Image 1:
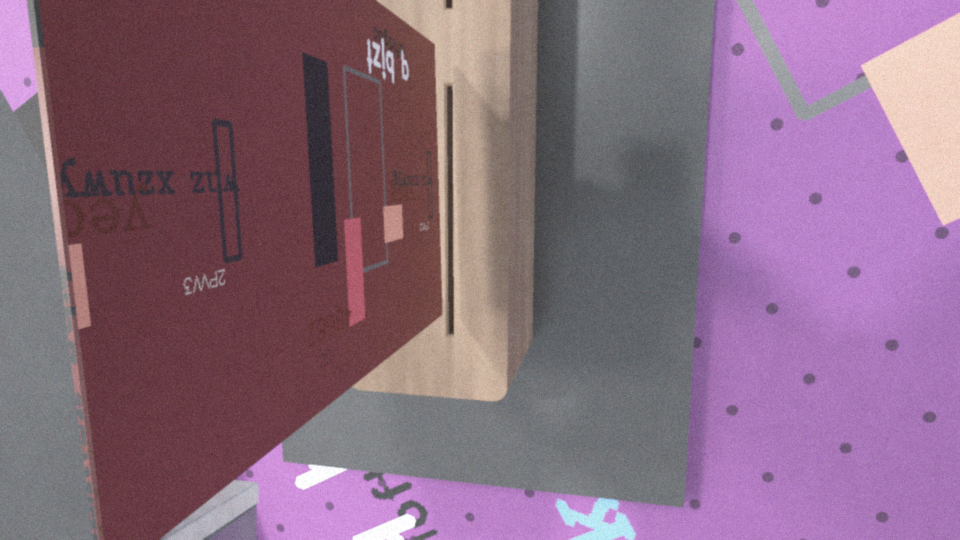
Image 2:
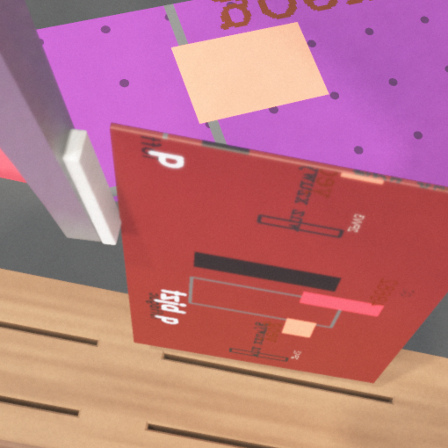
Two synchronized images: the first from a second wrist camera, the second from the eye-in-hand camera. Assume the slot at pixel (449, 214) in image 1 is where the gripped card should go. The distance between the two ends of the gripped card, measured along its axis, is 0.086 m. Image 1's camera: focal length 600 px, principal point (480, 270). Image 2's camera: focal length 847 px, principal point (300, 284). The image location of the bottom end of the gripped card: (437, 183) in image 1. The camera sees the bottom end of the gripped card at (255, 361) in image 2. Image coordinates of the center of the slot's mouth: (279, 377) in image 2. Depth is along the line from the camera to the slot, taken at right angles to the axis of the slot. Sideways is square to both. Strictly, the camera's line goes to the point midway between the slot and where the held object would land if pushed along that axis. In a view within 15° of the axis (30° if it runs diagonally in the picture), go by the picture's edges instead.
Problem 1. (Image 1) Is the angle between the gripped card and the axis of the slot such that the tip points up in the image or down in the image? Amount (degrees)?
0 degrees
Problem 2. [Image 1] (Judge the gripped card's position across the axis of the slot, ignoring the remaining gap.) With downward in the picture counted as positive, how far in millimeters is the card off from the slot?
-6.6 mm
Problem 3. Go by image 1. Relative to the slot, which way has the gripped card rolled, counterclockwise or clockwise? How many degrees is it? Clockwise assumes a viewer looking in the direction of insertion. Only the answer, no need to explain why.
counterclockwise, 1 degree
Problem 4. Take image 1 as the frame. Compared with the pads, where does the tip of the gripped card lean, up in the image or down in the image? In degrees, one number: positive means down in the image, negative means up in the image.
-8
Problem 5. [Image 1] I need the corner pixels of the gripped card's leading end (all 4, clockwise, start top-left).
(430, 52), (435, 51), (442, 307), (438, 307)
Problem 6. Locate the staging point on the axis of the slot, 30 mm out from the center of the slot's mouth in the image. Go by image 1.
(403, 225)
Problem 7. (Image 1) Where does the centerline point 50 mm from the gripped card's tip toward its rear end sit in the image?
(320, 187)
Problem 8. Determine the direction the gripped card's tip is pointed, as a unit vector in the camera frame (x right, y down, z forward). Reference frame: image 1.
[0.22, -0.15, 0.97]
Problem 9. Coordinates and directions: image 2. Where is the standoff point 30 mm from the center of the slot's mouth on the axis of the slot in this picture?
(299, 336)
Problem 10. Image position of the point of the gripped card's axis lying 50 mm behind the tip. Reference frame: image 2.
(283, 273)
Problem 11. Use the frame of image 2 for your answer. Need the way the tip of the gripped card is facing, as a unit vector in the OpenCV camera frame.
[-0.14, 0.38, 0.91]
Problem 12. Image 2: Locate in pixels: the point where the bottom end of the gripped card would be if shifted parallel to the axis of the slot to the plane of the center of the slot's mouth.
(251, 373)
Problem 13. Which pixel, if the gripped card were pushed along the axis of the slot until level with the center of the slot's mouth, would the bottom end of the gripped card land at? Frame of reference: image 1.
(448, 183)
